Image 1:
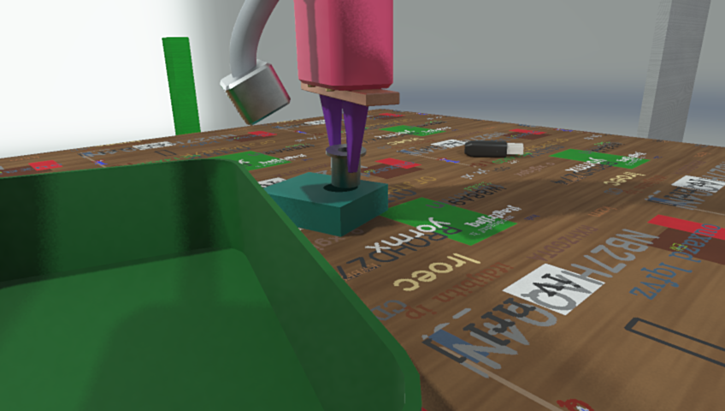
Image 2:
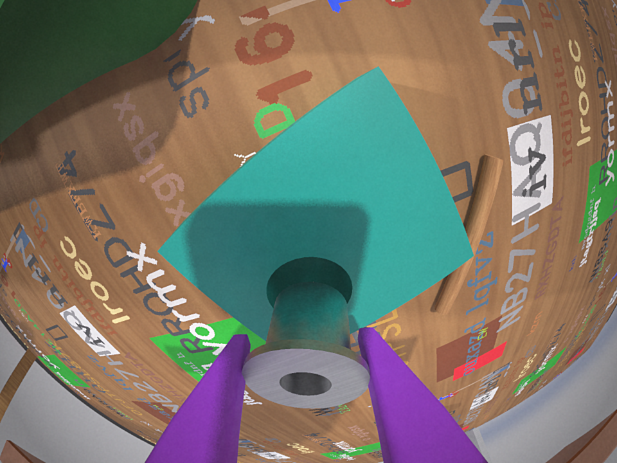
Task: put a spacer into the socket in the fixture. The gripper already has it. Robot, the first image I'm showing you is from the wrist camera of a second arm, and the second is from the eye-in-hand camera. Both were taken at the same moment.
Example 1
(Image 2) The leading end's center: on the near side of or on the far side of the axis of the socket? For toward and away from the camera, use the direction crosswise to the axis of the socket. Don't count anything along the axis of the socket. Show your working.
Image 2: leading end at [310, 309], socket at [309, 293]
Image 1: leading end at [345, 182], socket at [340, 187]
Let g be the gap along the axis, d the offset away from image 2's camera, and s the offset to the right in image 2
s ≈ 0.0 mm
In image 2 it looks 4.3 mm out along the axis: 0.66 g + 0.75 d = 4.3
In image 1 it looks 2.7 mm out along the axis: 0.96 g + 0.1 d + 0.26 s = 2.7
Solving: g = 2.4 mm, d = 3.6 mm
Answer: far side
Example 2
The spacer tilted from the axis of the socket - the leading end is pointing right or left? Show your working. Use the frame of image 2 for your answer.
Leading end at [310, 309]
20 mm back along its center line: [305, 379]
If it were straight, that would be at [315, 379]
The difference has a component of 9.9 px left
At about 5.14 px/mm, that's 9.9 / 5.14 = 1.9 mm
Its rear end leans asin(1.9 / 20) = 5° that way, so its leading end points right
Answer: right
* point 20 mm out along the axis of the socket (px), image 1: [339, 155]
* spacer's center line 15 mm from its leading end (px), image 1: [345, 159]
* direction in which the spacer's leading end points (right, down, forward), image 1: [-0.02, 0.91, 0.41]
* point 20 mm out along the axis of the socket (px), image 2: [314, 359]
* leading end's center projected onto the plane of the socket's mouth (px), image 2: [310, 303]
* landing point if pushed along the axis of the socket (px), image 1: [345, 186]
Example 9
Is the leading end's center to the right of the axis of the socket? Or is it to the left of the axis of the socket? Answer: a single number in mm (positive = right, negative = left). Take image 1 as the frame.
3.3
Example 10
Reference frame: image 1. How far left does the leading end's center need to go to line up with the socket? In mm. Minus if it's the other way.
3.3
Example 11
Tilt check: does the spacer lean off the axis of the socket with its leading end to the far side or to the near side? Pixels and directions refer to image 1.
far side
